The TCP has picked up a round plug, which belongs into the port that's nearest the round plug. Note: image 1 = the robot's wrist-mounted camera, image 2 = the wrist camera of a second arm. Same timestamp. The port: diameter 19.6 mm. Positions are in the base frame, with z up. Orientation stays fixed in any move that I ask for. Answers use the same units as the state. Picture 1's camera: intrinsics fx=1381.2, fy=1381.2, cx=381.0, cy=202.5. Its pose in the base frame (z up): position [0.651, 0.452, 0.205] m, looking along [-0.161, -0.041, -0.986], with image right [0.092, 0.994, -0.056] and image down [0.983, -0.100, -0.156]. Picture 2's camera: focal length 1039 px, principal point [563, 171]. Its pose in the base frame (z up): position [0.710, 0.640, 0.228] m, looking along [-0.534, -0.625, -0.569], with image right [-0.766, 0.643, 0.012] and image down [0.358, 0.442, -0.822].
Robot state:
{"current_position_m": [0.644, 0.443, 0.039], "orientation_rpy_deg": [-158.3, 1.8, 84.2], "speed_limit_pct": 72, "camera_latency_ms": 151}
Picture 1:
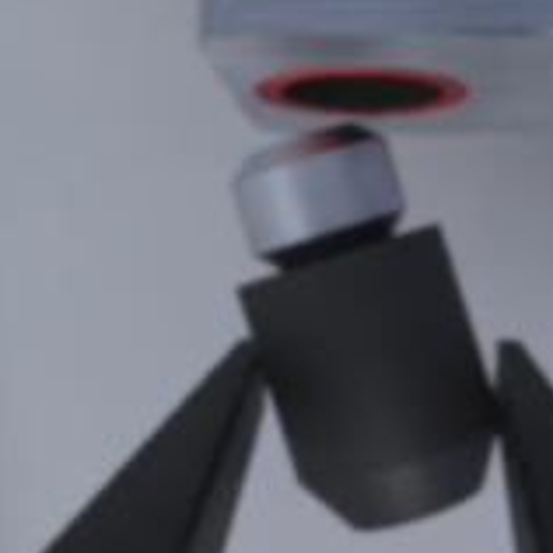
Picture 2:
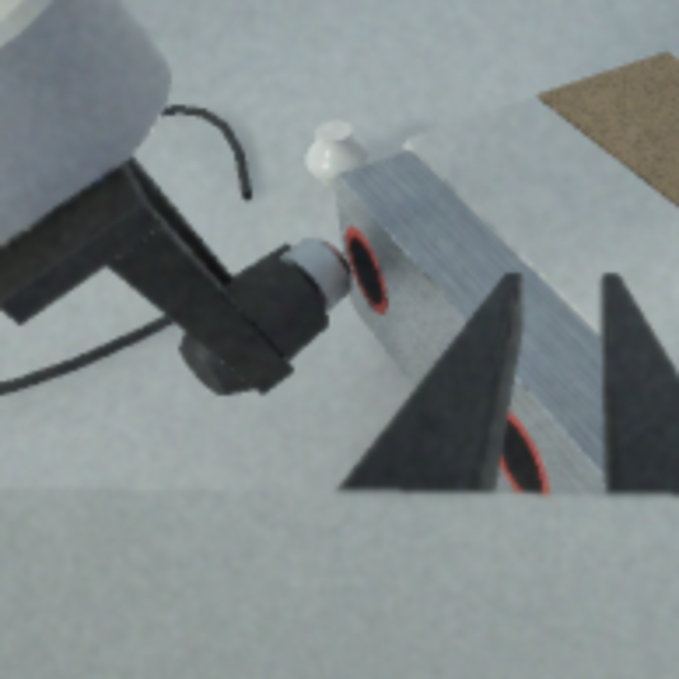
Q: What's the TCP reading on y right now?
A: 0.443 m
